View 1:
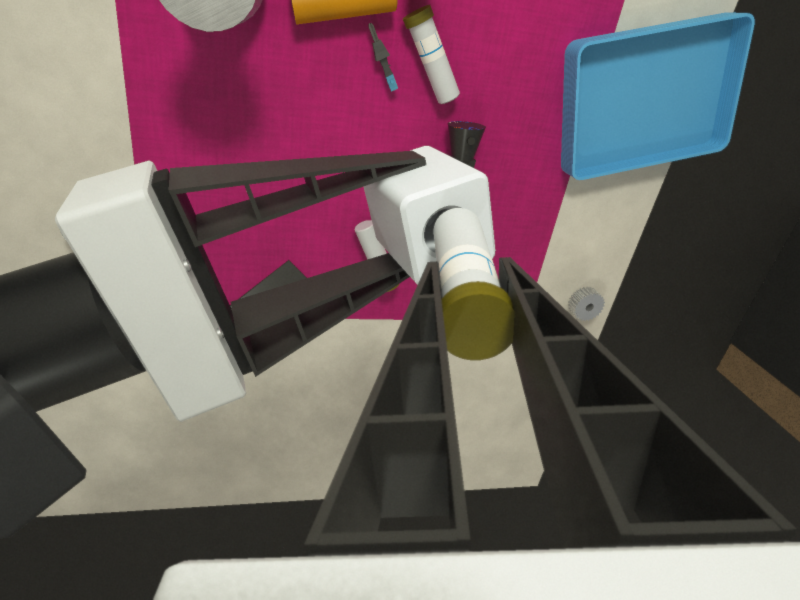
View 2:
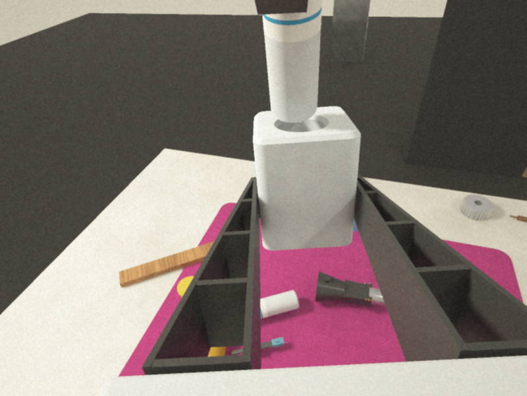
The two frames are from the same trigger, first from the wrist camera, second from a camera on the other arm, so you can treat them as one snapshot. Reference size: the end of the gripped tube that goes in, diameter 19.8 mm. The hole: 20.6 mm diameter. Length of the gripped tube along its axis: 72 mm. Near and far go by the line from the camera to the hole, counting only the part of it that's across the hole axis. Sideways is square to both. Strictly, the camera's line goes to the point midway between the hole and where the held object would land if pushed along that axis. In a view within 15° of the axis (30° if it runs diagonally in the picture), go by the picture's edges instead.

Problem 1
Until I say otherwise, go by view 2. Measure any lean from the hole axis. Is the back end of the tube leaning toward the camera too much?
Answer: Yes
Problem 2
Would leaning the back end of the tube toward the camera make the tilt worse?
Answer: Yes
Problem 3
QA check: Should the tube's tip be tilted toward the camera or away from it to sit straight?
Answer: The tip should be tilted 21.7° toward the camera.
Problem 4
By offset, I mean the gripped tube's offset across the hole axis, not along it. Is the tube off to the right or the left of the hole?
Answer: It's off to the left.
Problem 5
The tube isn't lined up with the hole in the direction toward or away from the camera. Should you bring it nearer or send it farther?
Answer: Nearer
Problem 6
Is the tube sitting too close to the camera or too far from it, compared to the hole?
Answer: Too far
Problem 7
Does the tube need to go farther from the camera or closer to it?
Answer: Closer to the camera, by 1.9 mm.
